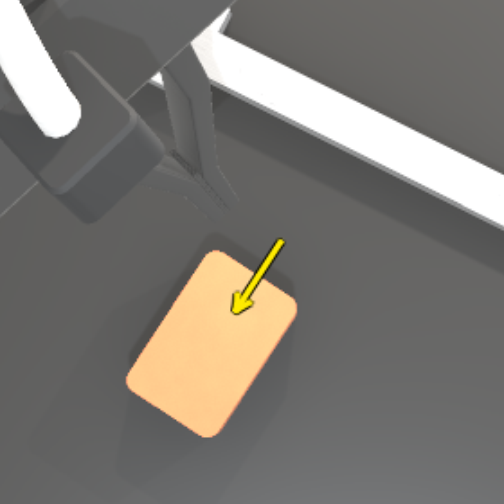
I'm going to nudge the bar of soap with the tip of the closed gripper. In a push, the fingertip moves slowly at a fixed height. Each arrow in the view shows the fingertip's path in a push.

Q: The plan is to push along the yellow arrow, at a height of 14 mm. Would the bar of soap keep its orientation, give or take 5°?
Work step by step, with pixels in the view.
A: The push goes from (280, 241) to (235, 310).
In the view, it goes mostly down.
The center of mass is at (213, 344).
The push's line passes through the center of mass.
Pushing down, through the center of mass, slides it with almost no turn.
Answer: Yes.
